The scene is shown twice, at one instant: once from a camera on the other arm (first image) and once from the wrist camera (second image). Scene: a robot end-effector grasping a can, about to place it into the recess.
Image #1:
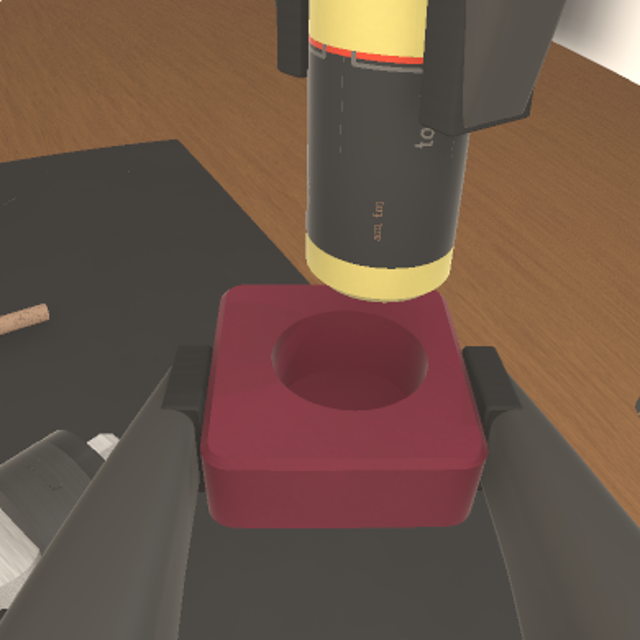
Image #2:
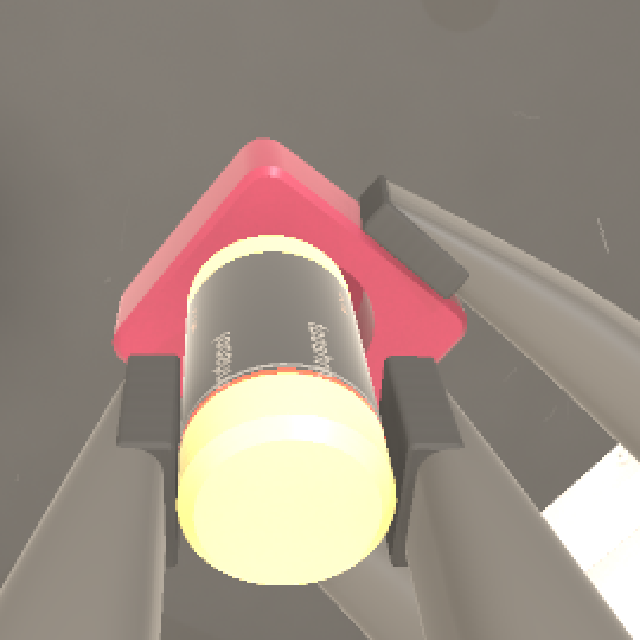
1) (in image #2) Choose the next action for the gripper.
Shift the can 4.1 mm right and 11.5 mm to the far side. Then push it straight in.
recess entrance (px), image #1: (350, 356)
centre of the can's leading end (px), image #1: (377, 267)
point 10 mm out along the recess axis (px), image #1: (353, 311)
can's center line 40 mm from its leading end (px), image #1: (393, 52)
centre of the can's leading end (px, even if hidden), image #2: (268, 304)
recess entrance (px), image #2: (295, 328)
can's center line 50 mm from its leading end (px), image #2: (286, 498)
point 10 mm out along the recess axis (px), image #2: (299, 356)
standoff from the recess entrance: 11.9 mm
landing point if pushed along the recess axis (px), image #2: (265, 272)
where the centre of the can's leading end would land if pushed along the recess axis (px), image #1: (373, 320)
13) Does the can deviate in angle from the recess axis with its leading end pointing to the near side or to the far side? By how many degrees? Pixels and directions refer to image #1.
0°
